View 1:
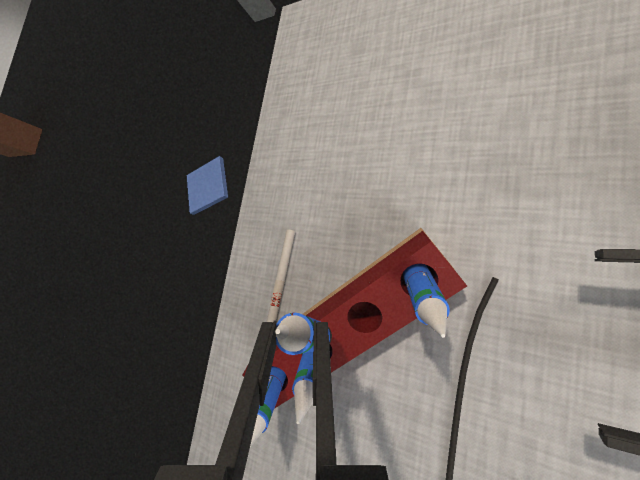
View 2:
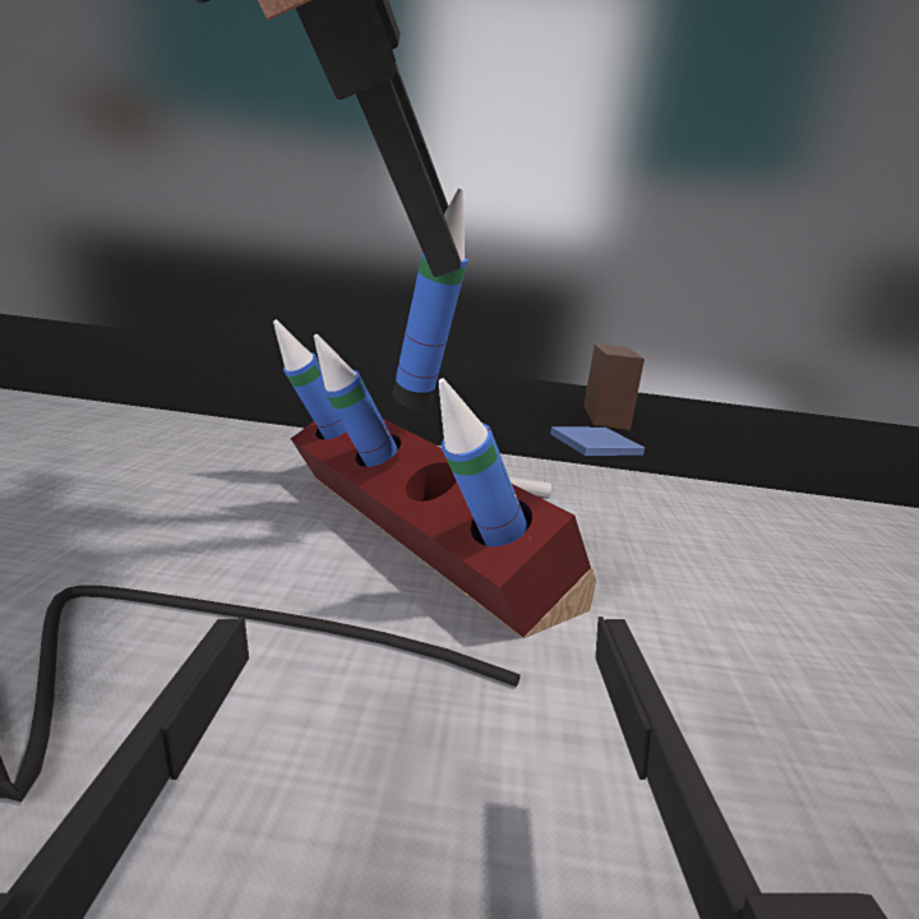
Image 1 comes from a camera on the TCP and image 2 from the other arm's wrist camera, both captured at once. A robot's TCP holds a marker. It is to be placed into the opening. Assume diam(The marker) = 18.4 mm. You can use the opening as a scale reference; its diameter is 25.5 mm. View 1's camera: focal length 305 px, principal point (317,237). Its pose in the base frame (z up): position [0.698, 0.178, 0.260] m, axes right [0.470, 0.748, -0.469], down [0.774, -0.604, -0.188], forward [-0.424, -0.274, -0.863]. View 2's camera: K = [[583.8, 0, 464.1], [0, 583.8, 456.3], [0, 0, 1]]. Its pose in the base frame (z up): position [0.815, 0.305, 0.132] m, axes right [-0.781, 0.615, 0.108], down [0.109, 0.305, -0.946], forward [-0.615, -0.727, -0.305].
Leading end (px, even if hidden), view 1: (318,336)
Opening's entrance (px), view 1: (364,317)
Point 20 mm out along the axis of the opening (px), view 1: (364,332)
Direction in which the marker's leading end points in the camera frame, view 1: [0.17, 0.32, 0.93]
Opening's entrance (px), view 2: (431,481)
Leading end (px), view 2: (411,399)
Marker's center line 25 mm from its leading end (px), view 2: (422,351)
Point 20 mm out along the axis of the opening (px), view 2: (415,448)
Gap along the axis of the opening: 26 mm
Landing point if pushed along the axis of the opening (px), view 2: (431,441)
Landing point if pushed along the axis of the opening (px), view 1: (323,316)
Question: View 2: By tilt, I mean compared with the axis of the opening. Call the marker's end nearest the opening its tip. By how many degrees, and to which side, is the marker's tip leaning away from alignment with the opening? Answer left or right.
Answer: 32 degrees, left
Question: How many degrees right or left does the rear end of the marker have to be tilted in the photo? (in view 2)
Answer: 32° left.
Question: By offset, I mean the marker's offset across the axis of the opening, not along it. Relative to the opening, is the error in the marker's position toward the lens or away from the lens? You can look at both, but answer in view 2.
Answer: Away from the lens
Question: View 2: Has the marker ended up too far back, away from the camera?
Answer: Yes
